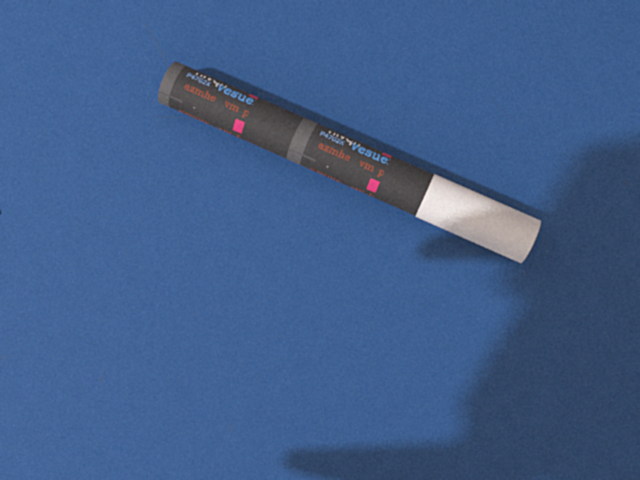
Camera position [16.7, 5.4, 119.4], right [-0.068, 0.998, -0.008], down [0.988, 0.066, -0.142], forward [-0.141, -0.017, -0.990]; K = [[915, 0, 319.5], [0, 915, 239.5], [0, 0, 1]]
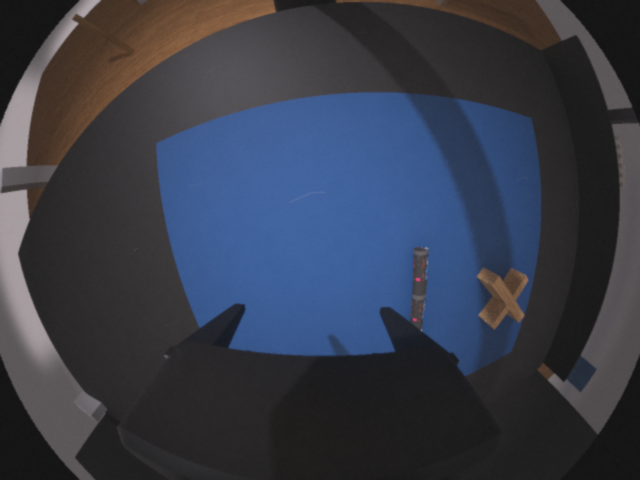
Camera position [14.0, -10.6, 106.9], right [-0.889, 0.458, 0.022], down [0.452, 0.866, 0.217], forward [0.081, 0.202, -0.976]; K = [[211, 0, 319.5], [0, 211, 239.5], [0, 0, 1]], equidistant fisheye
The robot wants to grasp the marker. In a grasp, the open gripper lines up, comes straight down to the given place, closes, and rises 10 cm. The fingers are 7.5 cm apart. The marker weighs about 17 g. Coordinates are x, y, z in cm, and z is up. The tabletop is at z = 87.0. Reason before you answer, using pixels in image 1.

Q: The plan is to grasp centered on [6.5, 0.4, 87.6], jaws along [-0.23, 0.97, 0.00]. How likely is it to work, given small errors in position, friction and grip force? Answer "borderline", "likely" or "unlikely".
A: Open fingertips: [105, 94] and [311, 61]
Their height above the table: 0.6 cm
Way in: clear.
The fingers overlap it by 1.0 cm from their tips.
They only catch its edge, so the first finger pushes it aside.
Answer: unlikely
